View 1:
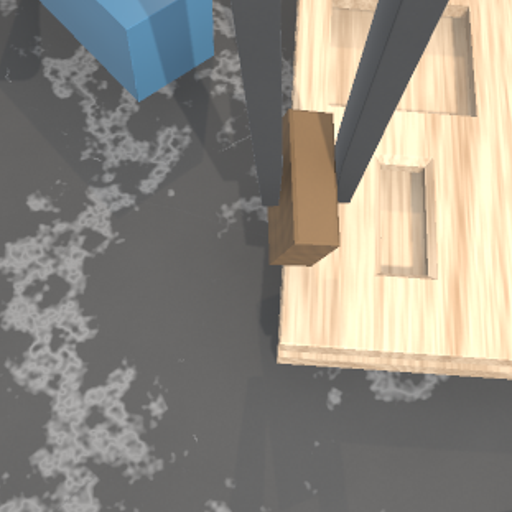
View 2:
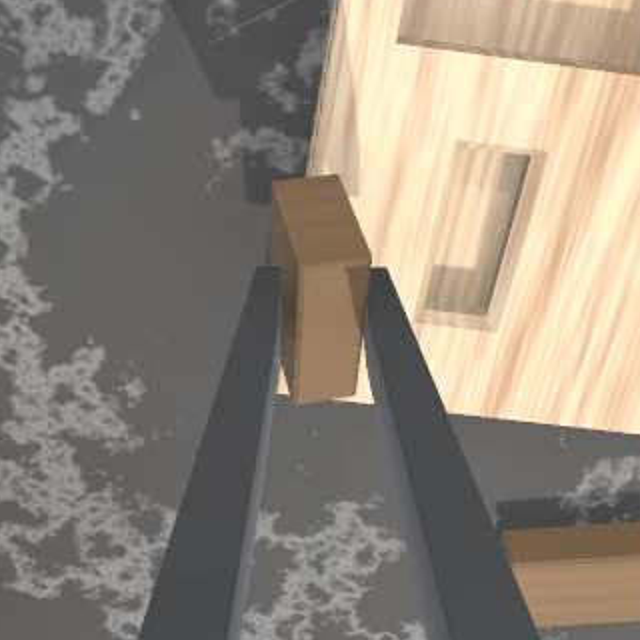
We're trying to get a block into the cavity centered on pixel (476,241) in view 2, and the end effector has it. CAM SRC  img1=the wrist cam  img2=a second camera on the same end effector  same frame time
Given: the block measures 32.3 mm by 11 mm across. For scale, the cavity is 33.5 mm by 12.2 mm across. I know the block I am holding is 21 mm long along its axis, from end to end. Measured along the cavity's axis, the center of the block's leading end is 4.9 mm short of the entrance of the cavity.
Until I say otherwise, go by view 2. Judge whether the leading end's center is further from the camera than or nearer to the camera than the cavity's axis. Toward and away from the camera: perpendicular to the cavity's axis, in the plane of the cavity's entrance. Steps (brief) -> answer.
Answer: View 2: leading end at (300, 247), cavity at (476, 241)
View 1: leading end at (287, 204), cavity at (405, 214)
Let g be the gap along the axis, d the offset away from view 2's camera, and s the offset to the right in view 2
s ≈ -30.5 mm
In view 2 it looks -8.6 mm out along the axis: 0.52 g + 0.84 d + 0.15 s = -8.6
In view 1 it looks -8.2 mm out along the axis: 0.56 g - 0.65 d + 0.52 s = -8.2
Solving: g = 4.7 mm, d = -7.7 mm
Answer: Nearer
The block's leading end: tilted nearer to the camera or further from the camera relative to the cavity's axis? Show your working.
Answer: Leading end at (300, 247)
20 mm back along its center line: (329, 333)
If it were straight, that would be at (300, 311)
The difference has a component of 30.0 px further from the camera
At about 5.4 px/mm, that's 30.0 / 5.4 = 5.6 mm
Its back end leans asin(5.6 / 20) = 16° that way, so its leading end points nearer to the camera
Answer: Nearer
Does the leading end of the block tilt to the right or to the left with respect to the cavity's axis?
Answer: Left
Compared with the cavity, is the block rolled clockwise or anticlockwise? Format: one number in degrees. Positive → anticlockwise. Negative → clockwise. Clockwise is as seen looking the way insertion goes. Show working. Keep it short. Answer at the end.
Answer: Across its leading end, its midline runs from (273, 250) to (327, 243)
Matched to the cavity, that would run from (273, 248) to (326, 246)
So it's rolled about 8° anticlockwise
Answer: 8
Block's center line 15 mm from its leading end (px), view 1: (306, 184)
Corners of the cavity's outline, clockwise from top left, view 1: (381, 159), (426, 162), (430, 272), (382, 268)
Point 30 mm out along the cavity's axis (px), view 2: (512, 339)
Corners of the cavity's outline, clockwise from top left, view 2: (463, 151), (534, 160), (488, 322), (424, 315)
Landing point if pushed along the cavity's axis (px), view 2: (300, 233)
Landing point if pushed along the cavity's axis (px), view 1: (285, 214)
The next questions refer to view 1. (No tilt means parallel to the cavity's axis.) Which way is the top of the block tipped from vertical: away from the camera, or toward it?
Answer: toward
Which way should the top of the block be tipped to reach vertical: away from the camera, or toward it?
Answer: away
